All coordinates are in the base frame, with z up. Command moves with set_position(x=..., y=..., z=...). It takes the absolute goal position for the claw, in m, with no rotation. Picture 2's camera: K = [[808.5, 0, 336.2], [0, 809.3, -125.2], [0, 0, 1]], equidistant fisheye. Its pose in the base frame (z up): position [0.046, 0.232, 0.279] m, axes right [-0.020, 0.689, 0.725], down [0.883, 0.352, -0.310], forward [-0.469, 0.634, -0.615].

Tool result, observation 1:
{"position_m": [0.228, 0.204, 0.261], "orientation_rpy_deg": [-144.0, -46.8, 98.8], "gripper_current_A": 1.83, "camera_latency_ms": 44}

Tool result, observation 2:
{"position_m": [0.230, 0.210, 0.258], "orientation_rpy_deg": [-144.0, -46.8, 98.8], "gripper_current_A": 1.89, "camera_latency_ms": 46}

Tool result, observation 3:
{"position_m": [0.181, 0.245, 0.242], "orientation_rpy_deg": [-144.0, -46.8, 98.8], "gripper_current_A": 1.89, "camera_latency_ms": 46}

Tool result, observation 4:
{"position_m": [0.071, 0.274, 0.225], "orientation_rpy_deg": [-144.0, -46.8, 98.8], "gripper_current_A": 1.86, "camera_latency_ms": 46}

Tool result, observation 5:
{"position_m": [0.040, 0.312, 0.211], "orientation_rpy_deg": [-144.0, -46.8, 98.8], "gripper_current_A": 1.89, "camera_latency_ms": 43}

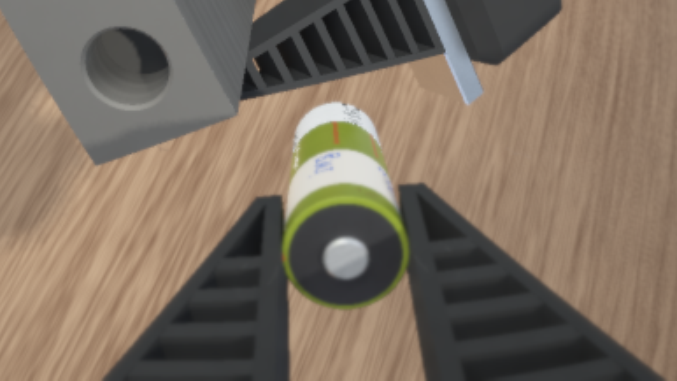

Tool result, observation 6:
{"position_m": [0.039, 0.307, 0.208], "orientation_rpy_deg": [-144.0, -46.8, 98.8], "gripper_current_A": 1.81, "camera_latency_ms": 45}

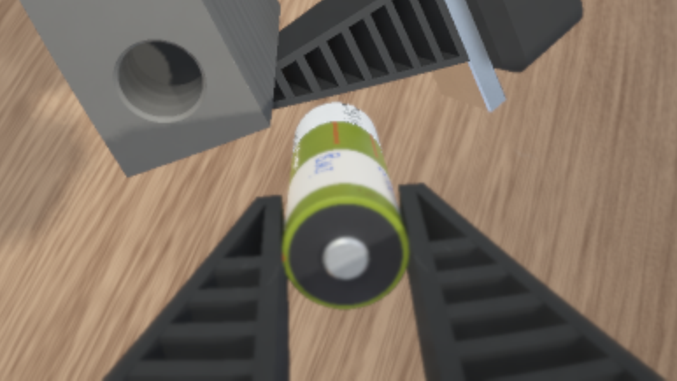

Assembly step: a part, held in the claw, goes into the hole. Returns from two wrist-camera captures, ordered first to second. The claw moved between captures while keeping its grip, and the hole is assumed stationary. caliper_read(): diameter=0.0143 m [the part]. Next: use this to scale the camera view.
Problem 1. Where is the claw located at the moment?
[0.039, 0.307, 0.208]

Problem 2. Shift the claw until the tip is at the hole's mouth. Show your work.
Now at [0.039, 0.307, 0.208]
Move by [-0.009, -0.024, -0.020]
x: 0.039 - 0.009 = 0.030
y: 0.307 - 0.024 = 0.283
z: 0.208 - 0.020 = 0.188
Final answer: set_position(x=0.030, y=0.283, z=0.188)

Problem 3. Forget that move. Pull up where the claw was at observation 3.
[0.181, 0.245, 0.242]
